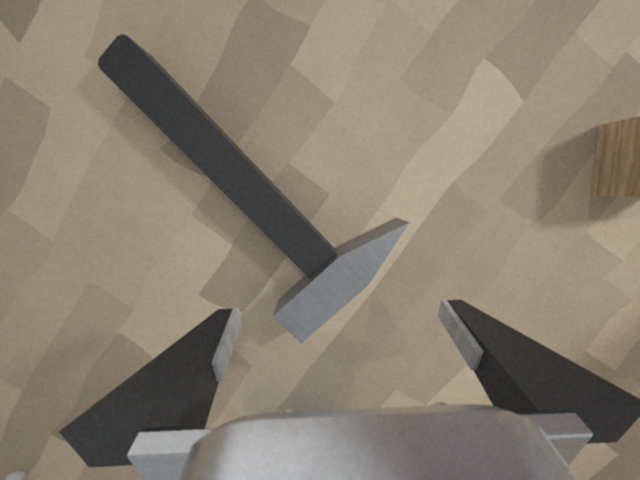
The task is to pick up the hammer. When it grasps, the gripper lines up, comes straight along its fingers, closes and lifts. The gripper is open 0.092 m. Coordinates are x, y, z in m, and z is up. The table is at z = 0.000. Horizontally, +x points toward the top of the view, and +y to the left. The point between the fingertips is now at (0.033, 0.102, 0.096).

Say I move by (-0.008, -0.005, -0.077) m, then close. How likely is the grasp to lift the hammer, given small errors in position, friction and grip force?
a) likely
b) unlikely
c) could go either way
c

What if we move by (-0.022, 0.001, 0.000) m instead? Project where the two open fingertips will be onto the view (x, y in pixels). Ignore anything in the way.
(241, 357) and (432, 349)

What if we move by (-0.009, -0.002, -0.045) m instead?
(264, 293) and (408, 288)

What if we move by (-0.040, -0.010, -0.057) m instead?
(280, 327) and (410, 322)
